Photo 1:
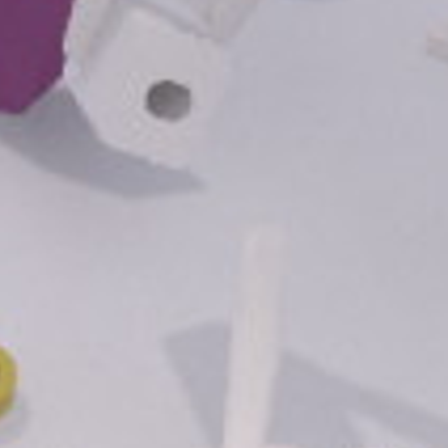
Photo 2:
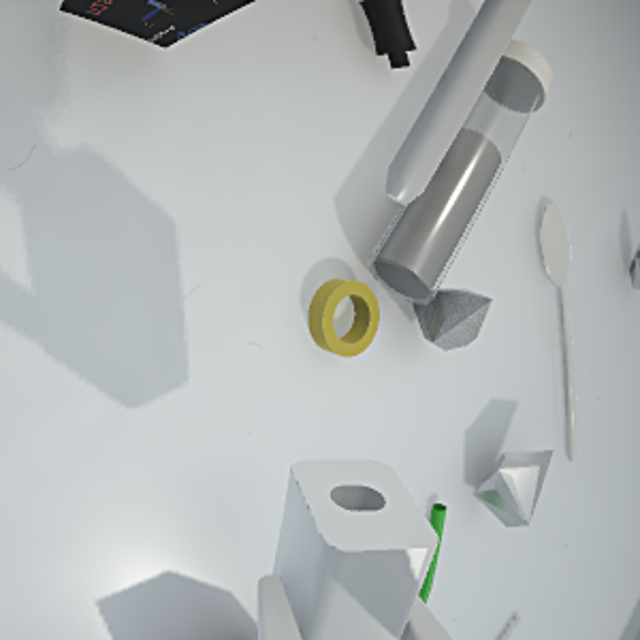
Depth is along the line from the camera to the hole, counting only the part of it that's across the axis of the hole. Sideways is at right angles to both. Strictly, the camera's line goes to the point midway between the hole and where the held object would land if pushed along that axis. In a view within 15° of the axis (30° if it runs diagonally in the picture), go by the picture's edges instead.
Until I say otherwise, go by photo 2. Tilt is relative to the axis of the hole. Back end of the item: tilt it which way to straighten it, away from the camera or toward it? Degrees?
Toward the camera, 12°
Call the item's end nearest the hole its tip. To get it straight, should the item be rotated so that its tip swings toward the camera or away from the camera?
Away from the camera
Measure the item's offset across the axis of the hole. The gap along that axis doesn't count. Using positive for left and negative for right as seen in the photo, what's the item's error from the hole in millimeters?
+2.8 mm
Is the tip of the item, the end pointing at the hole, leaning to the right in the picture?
No
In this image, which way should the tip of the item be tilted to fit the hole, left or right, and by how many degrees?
Right, 23 degrees
